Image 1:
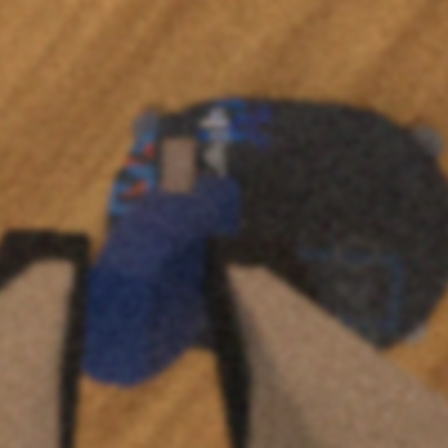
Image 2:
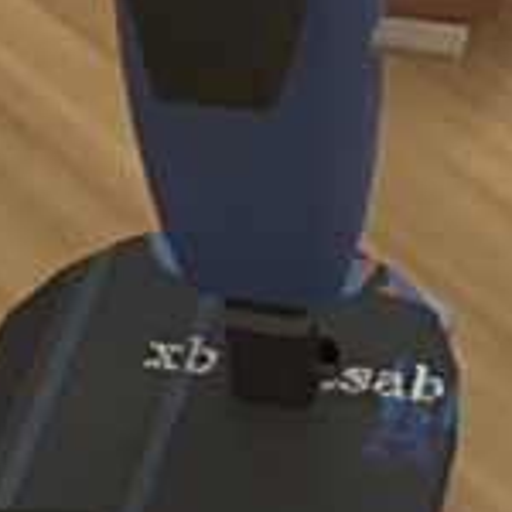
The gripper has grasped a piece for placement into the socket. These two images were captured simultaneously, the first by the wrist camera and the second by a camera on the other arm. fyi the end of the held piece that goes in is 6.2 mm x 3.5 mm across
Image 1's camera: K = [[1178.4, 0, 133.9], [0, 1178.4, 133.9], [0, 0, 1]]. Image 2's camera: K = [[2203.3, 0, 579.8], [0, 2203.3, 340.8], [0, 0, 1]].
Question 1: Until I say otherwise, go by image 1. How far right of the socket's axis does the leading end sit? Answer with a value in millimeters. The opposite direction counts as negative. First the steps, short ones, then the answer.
Leading end at (231, 198), socket at (204, 195)
Gap along the axis ≈ 0.4 mm
Pushed straight in, it lands at (231, 197)
Its miss has a component of 27.8 px right
Scale that way ≈ 7.31 px/mm
Offset = 27.8 / 7.31 = 3.8 mm
Answer: 3.8
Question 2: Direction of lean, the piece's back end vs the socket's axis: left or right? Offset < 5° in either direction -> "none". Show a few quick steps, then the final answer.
Leading end at (231, 198)
50 mm back along its center line: (126, 316)
If it were straight, that would be at (208, 328)
The difference has a component of 82.7 px left
At about 10.41 px/mm, that's 82.7 / 10.41 = 7.9 mm
Its back end leans asin(7.9 / 50) = 9° that way, so its leading end points right
Answer: Left
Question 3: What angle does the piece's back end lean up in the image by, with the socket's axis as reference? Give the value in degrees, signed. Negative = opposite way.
1
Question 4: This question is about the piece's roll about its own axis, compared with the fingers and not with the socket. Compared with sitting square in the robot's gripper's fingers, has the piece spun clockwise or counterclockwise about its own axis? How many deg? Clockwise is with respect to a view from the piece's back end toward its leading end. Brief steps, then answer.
Across its leading end, its midline runs from (219, 196) to (244, 199)
Square in the fingers, that would run from (219, 197) to (244, 199)
So it's rolled about 1° clockwise
Answer: 1° clockwise
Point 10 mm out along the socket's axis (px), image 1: (198, 214)
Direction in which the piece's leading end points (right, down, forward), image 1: [0.28, -0.18, 0.94]
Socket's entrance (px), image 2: (289, 356)
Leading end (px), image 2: (275, 391)
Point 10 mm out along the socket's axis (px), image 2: (276, 265)
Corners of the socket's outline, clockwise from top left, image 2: (250, 329), (342, 340), (328, 384), (236, 372)
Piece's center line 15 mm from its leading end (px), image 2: (264, 228)
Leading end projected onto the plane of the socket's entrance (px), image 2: (275, 394)
